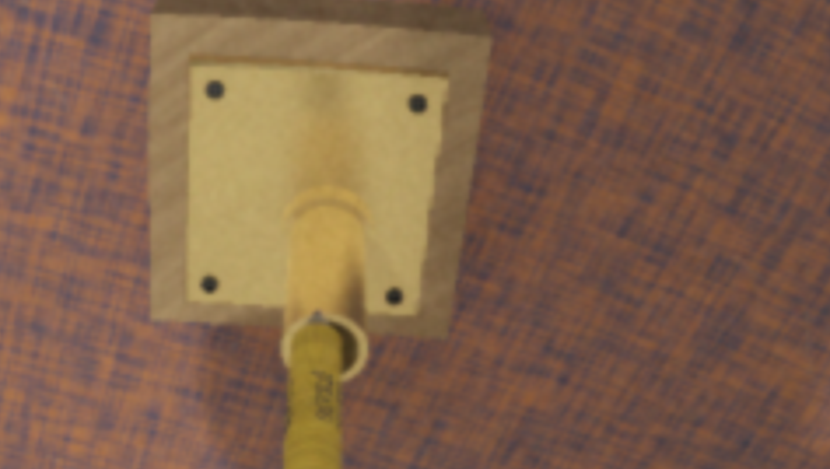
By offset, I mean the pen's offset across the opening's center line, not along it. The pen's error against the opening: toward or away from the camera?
Toward

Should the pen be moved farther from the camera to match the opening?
Yes

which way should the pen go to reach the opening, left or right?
right
